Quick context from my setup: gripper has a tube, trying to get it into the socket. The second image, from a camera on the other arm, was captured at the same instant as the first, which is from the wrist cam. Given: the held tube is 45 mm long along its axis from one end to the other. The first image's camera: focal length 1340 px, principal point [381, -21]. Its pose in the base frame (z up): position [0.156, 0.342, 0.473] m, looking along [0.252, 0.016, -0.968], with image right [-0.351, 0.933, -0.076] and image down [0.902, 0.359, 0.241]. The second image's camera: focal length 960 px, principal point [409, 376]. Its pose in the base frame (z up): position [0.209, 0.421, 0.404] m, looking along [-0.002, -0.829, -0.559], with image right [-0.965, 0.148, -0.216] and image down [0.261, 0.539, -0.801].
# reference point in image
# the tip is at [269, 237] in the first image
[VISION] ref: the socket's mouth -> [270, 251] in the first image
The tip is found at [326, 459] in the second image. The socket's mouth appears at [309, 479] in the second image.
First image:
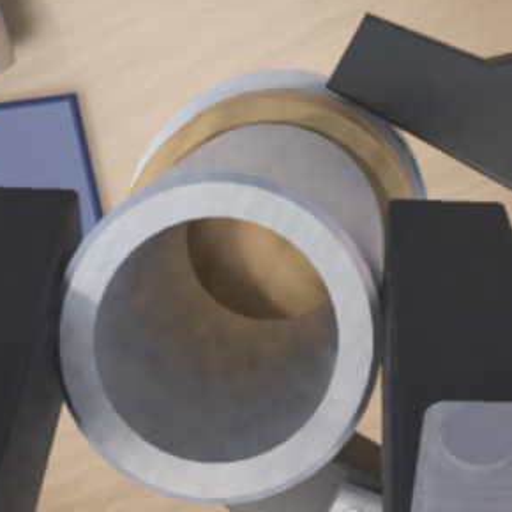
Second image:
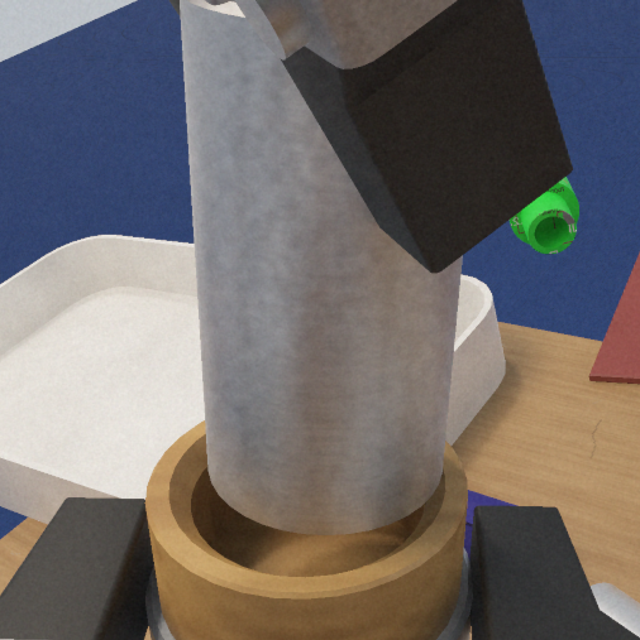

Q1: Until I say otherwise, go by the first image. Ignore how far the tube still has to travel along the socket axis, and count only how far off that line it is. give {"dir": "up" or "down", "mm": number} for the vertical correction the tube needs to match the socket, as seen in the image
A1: {"dir": "down", "mm": 2}
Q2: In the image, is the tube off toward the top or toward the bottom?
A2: Top
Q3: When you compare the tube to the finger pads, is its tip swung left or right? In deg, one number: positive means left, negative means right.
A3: -1.7
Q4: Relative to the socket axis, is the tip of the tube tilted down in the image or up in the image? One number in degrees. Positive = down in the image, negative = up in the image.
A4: 2.2
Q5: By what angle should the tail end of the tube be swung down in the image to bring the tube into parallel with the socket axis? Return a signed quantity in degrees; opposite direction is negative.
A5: 2.2
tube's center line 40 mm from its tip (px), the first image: [224, 322]
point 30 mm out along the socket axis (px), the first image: [245, 327]
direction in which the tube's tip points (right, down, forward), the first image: [0.00, 0.03, 1.00]
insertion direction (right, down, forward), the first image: [-0.01, -0.01, 1.00]
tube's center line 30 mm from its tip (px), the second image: [331, 176]
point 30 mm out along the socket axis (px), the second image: [300, 204]
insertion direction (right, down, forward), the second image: [-0.03, 0.84, 0.54]
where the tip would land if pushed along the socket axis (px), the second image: [326, 474]
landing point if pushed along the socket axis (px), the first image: [270, 233]
